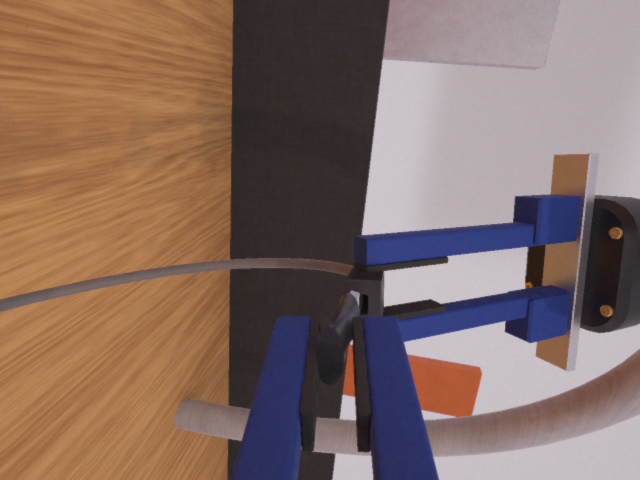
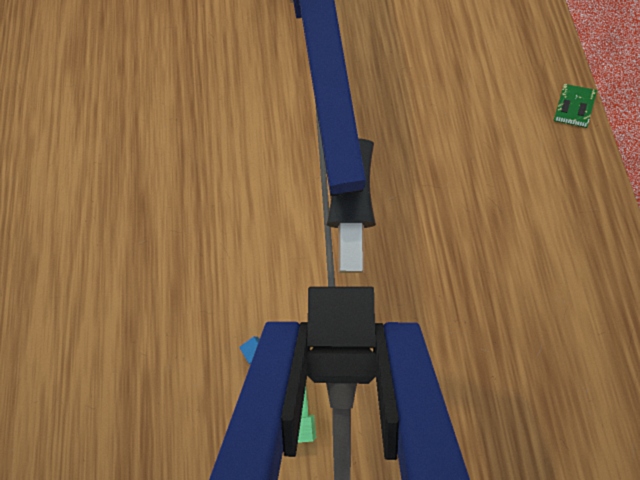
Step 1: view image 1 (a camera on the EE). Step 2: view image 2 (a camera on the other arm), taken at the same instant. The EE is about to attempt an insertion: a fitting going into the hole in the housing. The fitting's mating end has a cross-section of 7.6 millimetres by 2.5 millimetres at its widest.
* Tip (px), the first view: [355, 301]
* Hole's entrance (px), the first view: [363, 304]
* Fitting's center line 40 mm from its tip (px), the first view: [329, 355]
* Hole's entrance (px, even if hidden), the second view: [341, 290]
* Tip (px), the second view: [351, 271]
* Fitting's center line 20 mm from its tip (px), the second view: [351, 206]
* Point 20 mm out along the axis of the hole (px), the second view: [341, 220]
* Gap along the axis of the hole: 5.5 mm
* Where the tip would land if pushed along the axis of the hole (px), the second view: [351, 291]
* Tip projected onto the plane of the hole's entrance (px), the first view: [357, 296]
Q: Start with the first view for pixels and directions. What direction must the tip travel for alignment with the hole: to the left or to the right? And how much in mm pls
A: Right, 2.8 mm
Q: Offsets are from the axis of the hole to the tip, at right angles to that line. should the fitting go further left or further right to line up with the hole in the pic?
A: further right
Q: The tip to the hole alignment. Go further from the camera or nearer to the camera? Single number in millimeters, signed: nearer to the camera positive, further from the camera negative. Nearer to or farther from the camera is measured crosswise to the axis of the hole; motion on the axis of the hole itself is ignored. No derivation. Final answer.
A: -2.1
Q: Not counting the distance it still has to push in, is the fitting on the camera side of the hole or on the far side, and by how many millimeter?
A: On the camera side, 2.1 mm.
